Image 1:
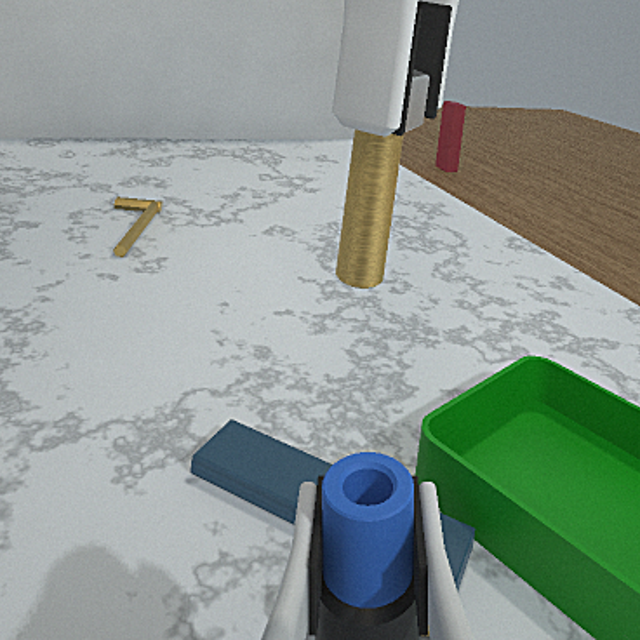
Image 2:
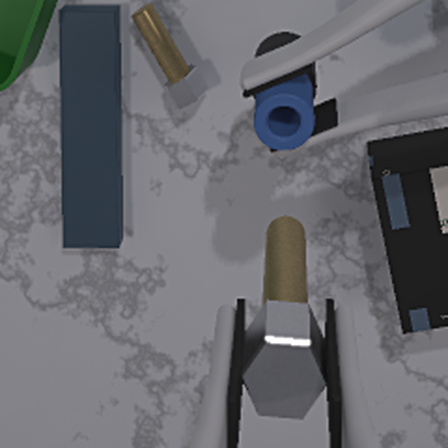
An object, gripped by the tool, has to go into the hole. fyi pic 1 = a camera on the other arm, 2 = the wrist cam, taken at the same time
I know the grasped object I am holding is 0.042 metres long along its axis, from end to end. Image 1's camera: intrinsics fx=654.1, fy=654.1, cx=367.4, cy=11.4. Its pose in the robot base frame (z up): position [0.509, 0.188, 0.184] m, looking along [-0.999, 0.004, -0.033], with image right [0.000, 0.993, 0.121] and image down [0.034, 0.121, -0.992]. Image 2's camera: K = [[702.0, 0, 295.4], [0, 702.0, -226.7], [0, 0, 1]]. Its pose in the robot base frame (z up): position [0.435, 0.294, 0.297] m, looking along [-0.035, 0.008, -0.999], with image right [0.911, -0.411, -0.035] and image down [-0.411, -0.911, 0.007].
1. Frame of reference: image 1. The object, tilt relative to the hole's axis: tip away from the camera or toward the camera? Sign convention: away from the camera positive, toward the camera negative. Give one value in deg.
3
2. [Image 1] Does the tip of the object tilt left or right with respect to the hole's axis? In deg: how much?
left, 8 degrees
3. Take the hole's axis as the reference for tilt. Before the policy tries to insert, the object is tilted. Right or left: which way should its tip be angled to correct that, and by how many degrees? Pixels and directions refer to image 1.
Right, 8 degrees
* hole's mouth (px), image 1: (367, 482)
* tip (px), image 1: (359, 277)
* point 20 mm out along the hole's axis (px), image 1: (367, 385)
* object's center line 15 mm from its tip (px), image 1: (369, 204)
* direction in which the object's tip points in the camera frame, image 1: [-0.13, 0.99, 0.09]
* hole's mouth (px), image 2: (284, 123)
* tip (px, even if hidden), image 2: (285, 234)
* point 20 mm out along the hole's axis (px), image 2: (283, 168)
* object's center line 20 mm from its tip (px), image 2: (285, 293)
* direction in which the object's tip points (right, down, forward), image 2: [-0.01, 0.02, 1.00]
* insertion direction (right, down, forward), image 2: [-0.01, -0.12, 0.99]
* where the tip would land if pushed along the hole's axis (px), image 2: (286, 128)
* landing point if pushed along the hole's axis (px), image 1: (359, 482)
